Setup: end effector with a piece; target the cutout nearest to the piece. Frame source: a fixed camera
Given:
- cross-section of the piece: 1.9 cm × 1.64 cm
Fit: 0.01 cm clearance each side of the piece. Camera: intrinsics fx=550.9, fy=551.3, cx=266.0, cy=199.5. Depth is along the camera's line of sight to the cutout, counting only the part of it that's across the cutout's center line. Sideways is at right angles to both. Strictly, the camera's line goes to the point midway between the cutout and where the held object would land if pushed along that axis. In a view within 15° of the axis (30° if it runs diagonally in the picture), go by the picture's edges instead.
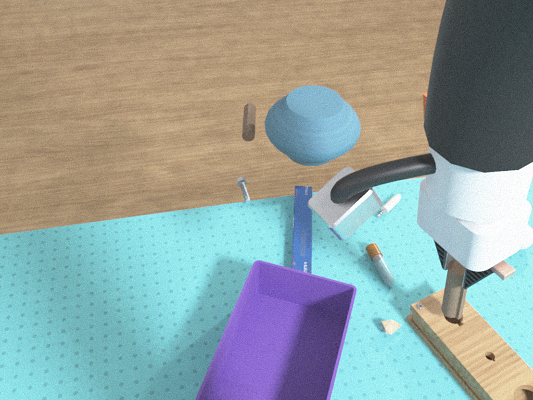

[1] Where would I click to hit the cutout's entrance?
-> x=453, y=315
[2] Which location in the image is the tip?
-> x=451, y=309
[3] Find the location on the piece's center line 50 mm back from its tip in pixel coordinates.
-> x=457, y=274
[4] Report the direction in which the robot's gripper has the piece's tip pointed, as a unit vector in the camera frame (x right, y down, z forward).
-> [0.12, 0.72, 0.69]
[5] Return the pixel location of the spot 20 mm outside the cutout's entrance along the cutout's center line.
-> x=459, y=302
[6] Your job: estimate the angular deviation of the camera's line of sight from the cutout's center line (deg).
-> 38°
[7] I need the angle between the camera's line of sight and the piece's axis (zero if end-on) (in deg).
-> 36°
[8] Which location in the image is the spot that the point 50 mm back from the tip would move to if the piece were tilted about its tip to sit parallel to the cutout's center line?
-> x=467, y=275
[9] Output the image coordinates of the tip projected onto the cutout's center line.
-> x=457, y=306
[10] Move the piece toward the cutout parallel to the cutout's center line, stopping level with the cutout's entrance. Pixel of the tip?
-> x=446, y=318
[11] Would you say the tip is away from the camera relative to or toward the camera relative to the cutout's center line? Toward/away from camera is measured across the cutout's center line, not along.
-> Toward
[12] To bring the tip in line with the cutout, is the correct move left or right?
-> Right
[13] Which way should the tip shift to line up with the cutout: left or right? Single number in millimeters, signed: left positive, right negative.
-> -3.5
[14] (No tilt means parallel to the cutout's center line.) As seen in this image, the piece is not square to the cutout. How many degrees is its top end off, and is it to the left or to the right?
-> 8 degrees, to the left
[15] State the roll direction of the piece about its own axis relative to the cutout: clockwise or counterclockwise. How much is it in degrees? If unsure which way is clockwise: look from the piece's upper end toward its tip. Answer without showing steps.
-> 0°
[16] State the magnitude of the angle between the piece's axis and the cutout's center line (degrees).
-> 9°
